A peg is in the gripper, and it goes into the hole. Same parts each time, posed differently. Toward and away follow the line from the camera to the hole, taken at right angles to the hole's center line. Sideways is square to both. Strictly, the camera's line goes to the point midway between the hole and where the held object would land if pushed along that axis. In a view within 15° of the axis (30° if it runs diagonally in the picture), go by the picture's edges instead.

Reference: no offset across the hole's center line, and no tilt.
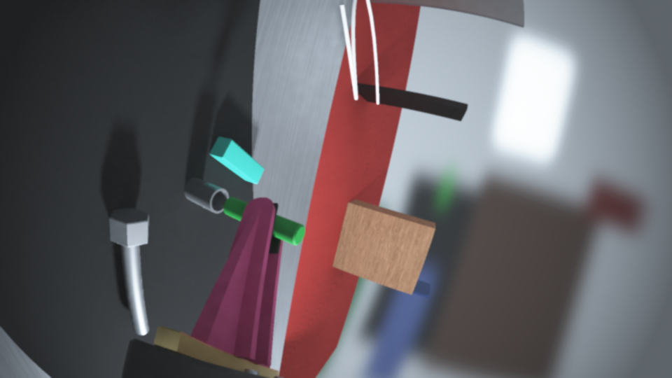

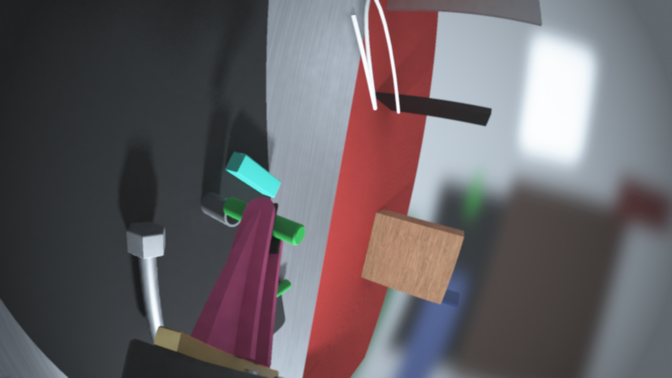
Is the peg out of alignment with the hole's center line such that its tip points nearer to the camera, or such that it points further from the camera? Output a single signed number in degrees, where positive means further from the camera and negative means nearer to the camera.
-7

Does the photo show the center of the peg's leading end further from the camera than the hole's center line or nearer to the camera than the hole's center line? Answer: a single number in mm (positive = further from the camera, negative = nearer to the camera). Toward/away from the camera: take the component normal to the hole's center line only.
-10.1
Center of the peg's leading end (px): (229, 205)
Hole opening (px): (234, 214)
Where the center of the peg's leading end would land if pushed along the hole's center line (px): (226, 204)

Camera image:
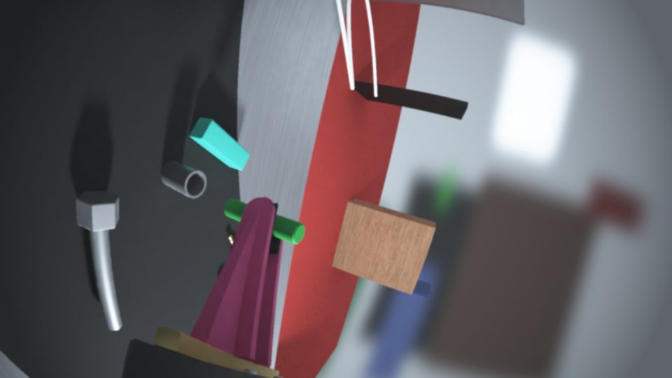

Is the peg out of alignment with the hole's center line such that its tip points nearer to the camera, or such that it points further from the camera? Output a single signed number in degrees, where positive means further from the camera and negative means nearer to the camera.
3

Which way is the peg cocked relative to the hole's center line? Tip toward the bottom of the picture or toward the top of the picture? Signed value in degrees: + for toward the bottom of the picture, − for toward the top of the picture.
2

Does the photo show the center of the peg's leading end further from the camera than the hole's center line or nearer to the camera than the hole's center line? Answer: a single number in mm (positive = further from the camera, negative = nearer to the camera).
22.1
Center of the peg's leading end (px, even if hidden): (230, 207)
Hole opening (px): (195, 184)
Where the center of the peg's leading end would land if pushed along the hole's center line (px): (217, 201)

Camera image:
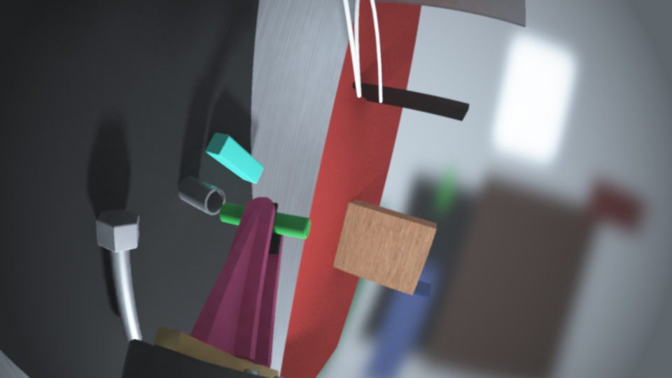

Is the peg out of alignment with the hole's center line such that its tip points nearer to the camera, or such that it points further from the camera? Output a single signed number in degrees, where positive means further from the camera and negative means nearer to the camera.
-11

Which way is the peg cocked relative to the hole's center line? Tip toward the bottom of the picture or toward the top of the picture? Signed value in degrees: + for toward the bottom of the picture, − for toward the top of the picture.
11

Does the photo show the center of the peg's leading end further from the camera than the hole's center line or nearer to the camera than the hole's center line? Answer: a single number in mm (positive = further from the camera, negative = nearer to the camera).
5.2
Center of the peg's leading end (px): (223, 211)
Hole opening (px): (215, 201)
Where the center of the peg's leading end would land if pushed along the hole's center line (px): (218, 209)

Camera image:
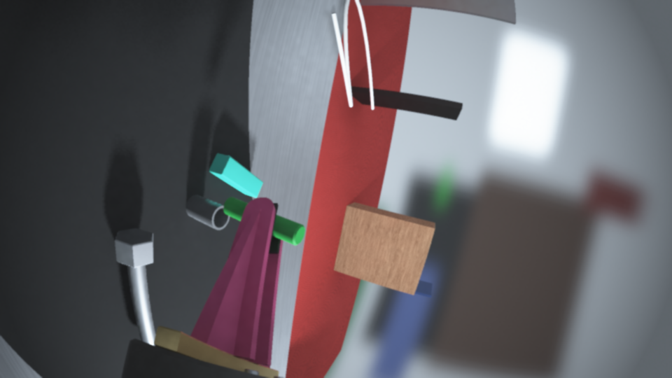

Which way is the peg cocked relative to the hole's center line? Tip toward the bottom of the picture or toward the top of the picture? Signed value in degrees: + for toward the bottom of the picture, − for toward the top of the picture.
-2

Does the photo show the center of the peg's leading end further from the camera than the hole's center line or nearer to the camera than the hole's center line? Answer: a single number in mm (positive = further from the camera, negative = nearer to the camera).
-6.0
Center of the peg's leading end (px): (229, 205)
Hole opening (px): (221, 217)
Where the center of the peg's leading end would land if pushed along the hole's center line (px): (220, 202)

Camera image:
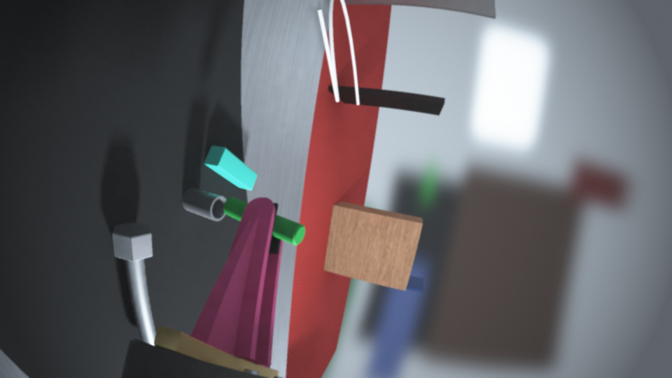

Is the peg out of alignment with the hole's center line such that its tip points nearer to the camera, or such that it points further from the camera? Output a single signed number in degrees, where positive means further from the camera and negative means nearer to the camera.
2

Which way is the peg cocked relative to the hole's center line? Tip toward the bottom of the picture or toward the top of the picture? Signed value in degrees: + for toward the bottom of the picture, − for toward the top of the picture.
-6

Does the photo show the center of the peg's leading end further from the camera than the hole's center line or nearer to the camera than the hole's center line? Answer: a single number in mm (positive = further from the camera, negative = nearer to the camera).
-2.5
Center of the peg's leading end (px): (229, 205)
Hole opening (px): (219, 208)
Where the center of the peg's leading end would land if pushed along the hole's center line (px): (218, 202)

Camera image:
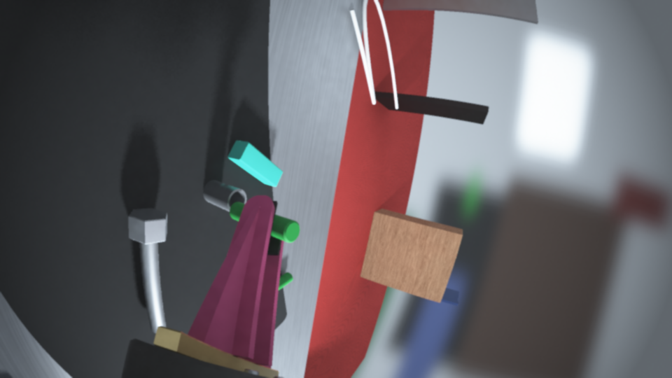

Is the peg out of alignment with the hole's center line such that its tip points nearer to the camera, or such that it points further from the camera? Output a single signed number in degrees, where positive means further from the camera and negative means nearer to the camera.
9

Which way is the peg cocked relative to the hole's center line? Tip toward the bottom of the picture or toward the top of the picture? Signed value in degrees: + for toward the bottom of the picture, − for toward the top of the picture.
1

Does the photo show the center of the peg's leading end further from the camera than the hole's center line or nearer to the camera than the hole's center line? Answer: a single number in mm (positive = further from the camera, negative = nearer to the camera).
-0.5
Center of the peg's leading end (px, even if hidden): (236, 210)
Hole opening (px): (237, 201)
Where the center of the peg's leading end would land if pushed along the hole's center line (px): (233, 209)

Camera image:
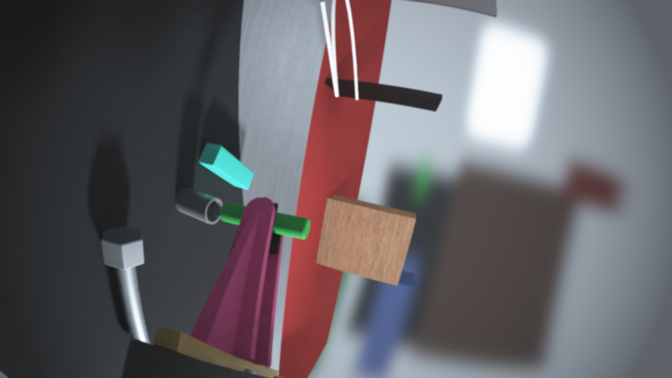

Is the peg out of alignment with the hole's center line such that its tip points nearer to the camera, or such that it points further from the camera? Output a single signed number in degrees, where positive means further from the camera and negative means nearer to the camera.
-5

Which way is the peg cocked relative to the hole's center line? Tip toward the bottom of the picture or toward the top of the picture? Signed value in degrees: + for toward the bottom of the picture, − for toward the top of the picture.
5

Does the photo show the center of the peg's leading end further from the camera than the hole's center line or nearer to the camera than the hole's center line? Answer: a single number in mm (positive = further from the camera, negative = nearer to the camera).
0.9
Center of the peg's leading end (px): (224, 211)
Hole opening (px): (214, 211)
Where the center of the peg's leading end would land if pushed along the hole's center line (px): (216, 208)
